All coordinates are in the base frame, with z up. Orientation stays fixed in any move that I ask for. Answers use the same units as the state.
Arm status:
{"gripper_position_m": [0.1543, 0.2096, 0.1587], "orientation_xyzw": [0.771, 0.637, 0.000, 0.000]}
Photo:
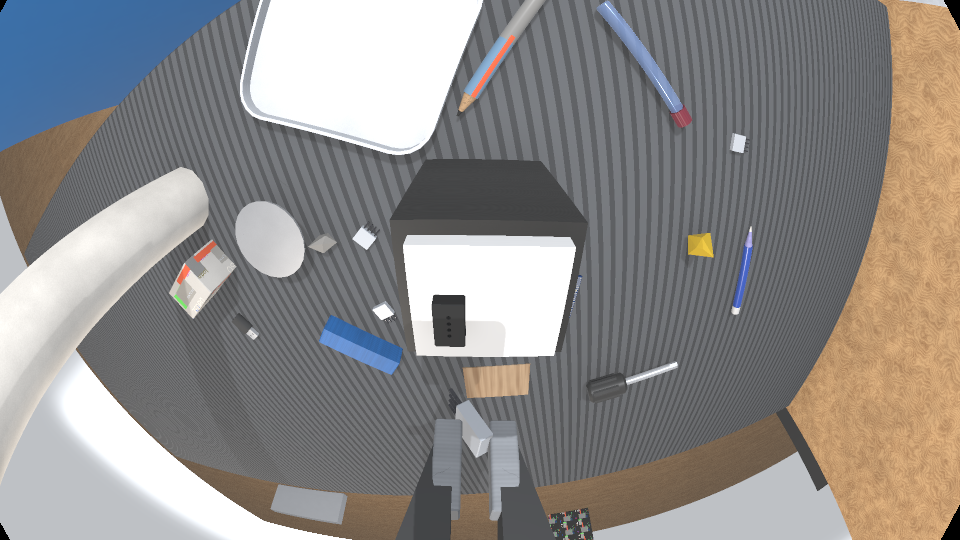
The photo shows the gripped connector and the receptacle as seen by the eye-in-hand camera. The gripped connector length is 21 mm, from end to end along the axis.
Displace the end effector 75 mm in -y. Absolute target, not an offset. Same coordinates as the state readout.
[0.1543, 0.1346, 0.1587]

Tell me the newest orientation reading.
[0.771, 0.637, 0.000, 0.000]

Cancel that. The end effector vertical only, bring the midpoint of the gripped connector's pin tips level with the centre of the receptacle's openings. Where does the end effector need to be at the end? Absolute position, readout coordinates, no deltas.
[0.1543, 0.2096, 0.1188]
